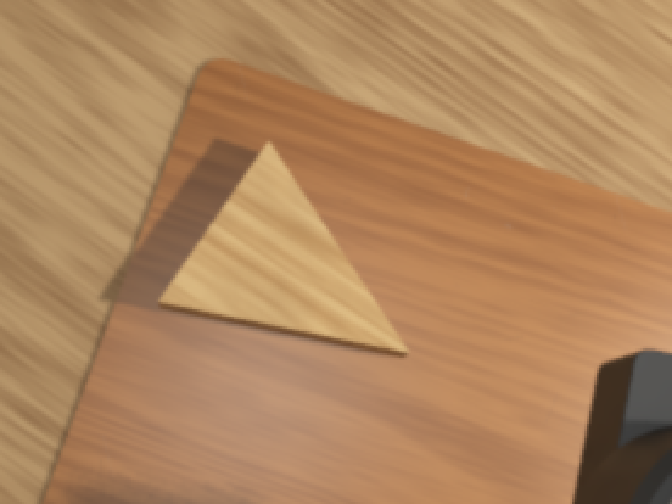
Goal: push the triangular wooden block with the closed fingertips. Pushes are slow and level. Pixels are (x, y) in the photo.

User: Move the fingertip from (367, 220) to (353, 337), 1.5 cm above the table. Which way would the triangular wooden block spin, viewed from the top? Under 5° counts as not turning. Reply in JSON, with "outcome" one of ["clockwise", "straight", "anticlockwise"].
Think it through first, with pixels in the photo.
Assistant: In the photo, it goes mostly down.
The center of mass is at (277, 268).
The push's line passes right of the center of mass.
Pushing down, right of the center of mass, turns it clockwise.
Answer: {"outcome": "clockwise"}
